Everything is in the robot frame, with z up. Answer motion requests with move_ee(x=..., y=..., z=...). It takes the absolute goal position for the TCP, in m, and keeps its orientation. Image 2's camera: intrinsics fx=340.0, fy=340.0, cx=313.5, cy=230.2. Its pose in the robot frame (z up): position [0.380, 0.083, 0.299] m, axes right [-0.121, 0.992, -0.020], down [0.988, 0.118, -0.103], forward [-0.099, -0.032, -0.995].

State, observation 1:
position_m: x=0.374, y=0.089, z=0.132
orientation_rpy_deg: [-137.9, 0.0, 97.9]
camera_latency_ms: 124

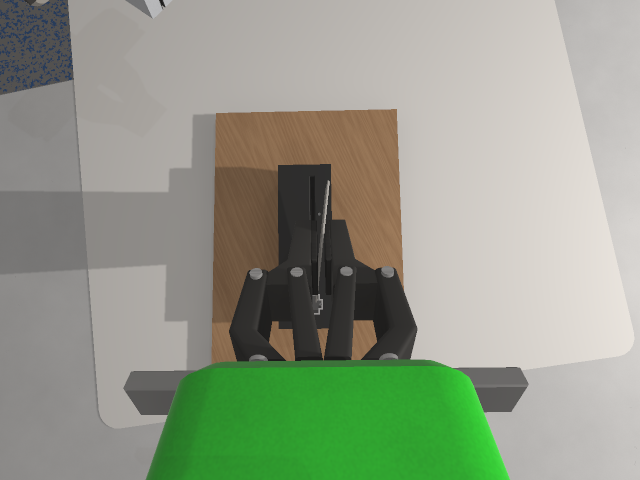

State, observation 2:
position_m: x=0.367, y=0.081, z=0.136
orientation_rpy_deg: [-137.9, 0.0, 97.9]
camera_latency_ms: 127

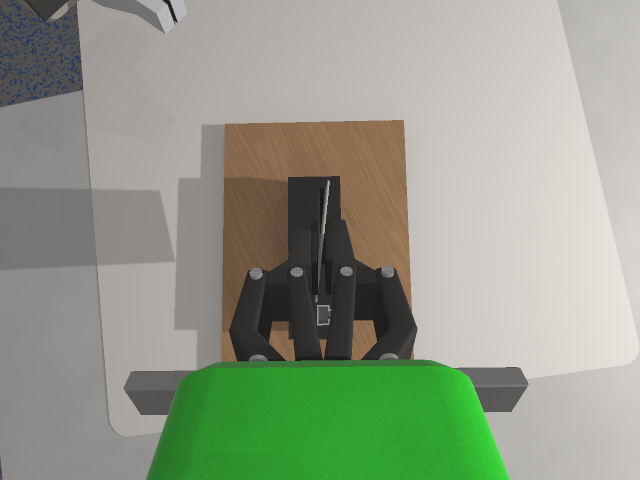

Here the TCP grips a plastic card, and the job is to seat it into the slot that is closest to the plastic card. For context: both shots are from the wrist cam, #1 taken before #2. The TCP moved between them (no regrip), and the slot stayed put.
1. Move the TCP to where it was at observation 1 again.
move_ee(x=0.374, y=0.089, z=0.132)
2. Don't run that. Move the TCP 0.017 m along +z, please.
move_ee(x=0.367, y=0.081, z=0.153)
